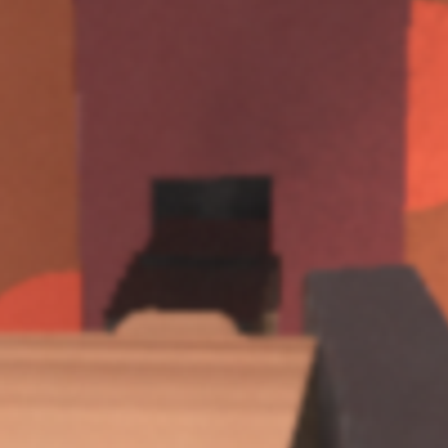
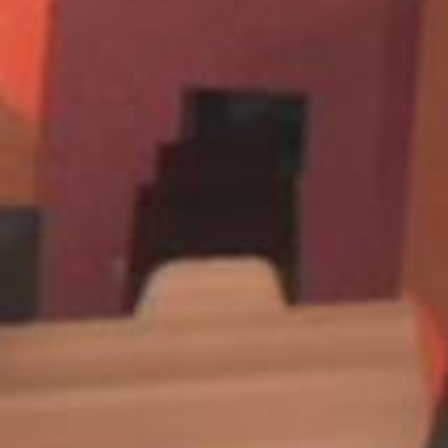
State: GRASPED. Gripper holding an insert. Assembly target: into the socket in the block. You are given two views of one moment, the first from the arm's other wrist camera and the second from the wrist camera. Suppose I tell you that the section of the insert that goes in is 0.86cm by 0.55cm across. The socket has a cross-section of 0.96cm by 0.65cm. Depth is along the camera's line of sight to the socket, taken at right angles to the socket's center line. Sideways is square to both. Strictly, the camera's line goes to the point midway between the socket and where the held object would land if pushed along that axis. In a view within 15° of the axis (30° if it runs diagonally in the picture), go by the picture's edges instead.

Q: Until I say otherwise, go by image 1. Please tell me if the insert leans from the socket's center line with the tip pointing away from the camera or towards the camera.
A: Away
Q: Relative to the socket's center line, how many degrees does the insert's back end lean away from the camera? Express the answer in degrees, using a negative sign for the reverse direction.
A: -3
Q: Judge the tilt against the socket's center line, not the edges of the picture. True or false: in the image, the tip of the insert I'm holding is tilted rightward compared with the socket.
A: True
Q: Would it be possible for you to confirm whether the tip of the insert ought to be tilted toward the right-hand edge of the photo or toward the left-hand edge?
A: It ought to be tilted toward the left-hand edge.
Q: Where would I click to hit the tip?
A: (217, 251)
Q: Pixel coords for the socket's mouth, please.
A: (211, 215)
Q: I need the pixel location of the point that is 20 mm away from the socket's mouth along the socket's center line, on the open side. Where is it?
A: (230, 309)
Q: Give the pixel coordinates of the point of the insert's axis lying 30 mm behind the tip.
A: (154, 410)
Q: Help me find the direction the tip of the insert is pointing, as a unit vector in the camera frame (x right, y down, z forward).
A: [0.14, -0.35, 0.93]
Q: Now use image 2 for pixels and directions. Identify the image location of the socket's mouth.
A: (242, 130)
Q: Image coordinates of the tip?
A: (218, 173)
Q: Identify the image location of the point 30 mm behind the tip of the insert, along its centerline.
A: (206, 381)
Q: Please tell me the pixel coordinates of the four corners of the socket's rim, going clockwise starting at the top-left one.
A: (182, 85), (309, 93), (302, 176), (175, 168)
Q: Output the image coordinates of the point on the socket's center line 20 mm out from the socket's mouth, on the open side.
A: (176, 245)
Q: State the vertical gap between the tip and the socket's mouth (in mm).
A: 8 mm
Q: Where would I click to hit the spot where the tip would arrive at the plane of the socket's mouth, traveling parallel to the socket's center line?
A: (243, 130)
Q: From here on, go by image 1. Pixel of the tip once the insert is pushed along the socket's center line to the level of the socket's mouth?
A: (210, 215)
